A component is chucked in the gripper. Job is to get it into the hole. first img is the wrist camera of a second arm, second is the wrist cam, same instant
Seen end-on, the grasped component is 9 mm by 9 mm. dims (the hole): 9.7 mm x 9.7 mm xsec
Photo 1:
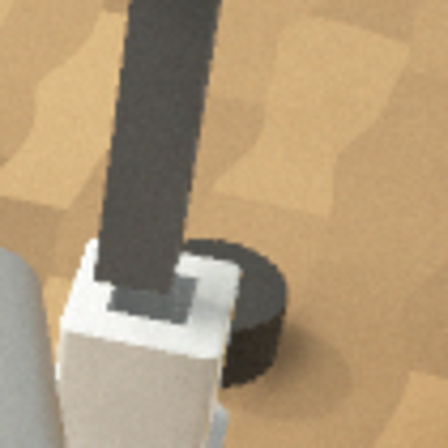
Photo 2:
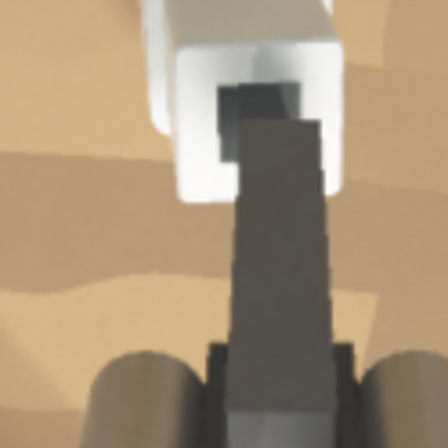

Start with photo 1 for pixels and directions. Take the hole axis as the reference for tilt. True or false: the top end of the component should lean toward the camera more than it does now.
True
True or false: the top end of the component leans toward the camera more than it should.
False
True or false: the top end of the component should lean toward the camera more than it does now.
True
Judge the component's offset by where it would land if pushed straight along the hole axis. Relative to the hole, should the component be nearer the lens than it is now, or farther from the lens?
Farther
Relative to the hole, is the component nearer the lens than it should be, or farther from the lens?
Nearer
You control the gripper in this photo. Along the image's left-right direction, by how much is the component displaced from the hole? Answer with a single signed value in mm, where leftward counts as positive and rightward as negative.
+2.3 mm
